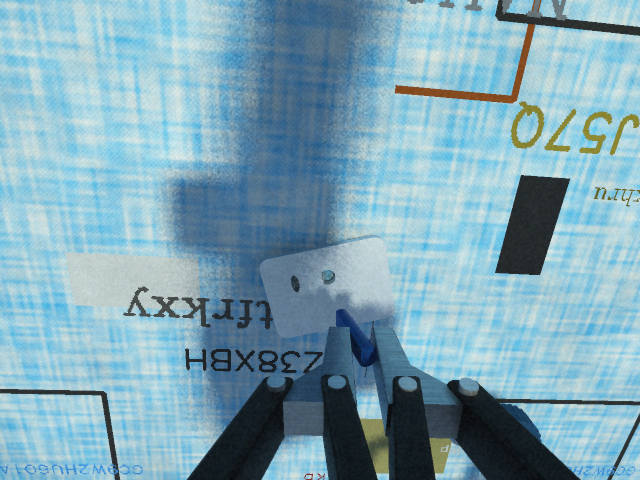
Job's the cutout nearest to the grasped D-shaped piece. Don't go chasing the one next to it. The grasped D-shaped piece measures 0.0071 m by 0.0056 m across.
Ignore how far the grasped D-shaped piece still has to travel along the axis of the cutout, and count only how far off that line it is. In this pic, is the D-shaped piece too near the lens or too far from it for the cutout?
Too near

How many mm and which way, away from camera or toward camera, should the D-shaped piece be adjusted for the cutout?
4 mm away from the camera.

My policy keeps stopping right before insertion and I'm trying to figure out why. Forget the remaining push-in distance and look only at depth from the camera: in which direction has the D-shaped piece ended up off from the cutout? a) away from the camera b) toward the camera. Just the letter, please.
b

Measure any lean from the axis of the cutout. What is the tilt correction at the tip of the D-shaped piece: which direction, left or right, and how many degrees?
Right, 12.4°

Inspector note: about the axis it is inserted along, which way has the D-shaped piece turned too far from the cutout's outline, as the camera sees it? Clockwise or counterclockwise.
clockwise

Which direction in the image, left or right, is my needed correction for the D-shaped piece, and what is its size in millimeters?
Left, 3 mm
